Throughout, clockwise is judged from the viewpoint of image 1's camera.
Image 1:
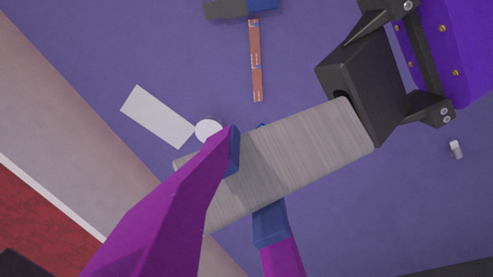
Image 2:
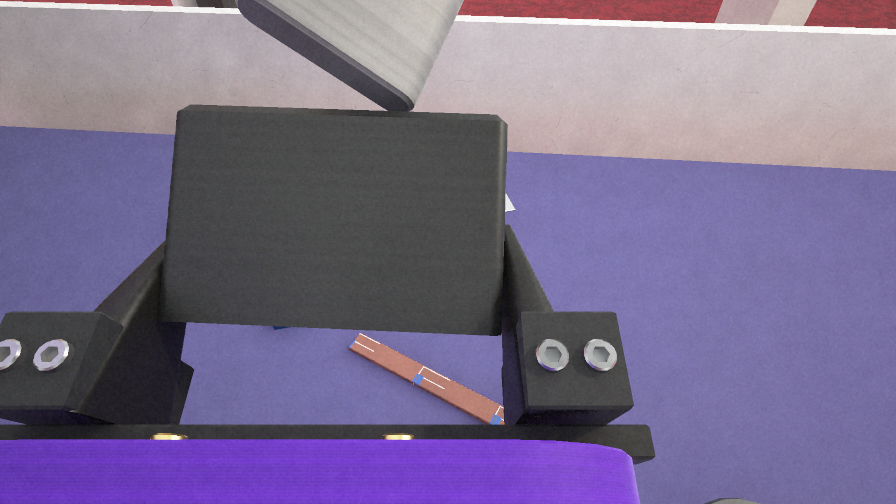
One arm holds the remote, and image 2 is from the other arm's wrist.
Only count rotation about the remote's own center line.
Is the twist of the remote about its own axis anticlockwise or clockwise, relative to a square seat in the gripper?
anticlockwise
